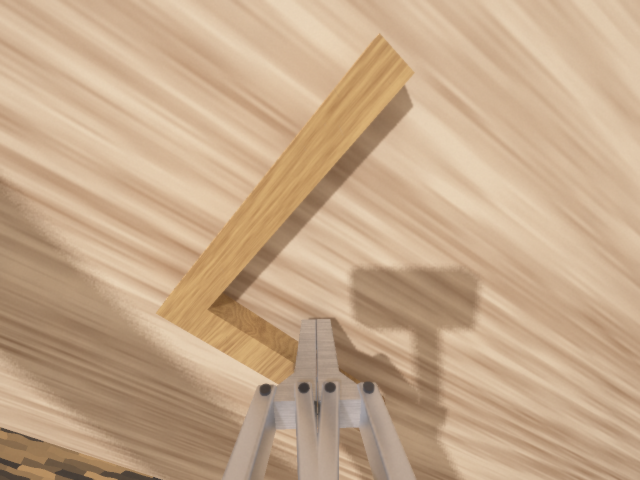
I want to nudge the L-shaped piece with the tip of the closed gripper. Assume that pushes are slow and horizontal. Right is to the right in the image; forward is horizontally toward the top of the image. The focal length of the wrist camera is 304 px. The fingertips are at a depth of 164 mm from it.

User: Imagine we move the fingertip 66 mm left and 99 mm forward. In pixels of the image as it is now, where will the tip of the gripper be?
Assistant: (149, 140)

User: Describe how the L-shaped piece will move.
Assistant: It slides along with almost no turn.
